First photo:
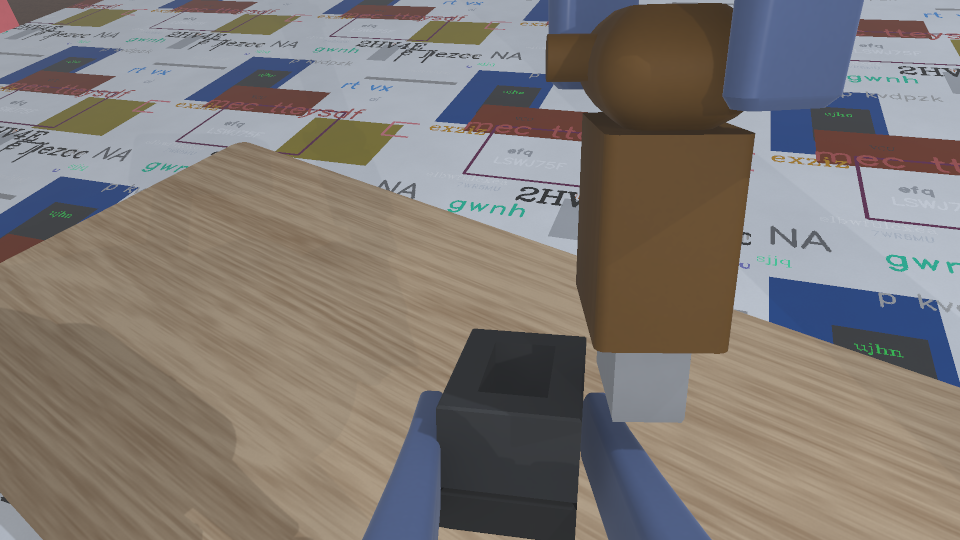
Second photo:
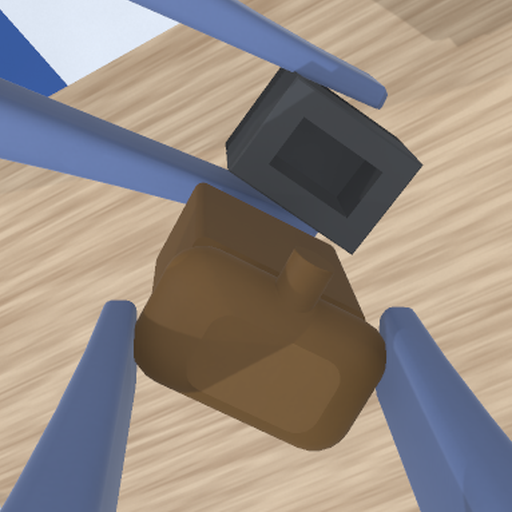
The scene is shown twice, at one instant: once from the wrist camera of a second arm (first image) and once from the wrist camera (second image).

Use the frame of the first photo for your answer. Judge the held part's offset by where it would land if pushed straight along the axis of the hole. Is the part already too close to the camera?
Yes
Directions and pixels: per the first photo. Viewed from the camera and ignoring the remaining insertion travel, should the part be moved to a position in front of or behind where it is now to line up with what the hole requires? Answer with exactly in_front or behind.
behind
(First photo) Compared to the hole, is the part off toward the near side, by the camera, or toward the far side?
Toward the near side, 5.9 mm.
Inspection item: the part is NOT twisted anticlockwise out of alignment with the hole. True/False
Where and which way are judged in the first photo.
False
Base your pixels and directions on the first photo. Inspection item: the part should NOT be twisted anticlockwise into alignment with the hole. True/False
True
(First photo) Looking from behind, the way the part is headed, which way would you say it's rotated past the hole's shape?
Counterclockwise.
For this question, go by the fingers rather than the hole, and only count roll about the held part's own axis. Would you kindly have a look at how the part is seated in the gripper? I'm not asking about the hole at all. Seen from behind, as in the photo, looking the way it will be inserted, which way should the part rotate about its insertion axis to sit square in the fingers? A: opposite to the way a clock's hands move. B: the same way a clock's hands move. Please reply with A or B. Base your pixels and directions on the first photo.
A
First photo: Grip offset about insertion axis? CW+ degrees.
+26°
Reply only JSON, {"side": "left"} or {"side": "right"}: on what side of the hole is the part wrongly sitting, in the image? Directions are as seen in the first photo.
{"side": "right"}
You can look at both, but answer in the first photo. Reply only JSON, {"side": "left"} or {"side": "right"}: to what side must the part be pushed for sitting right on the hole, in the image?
{"side": "left"}
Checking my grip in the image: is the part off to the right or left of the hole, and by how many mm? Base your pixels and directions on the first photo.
Right, 19.1 mm
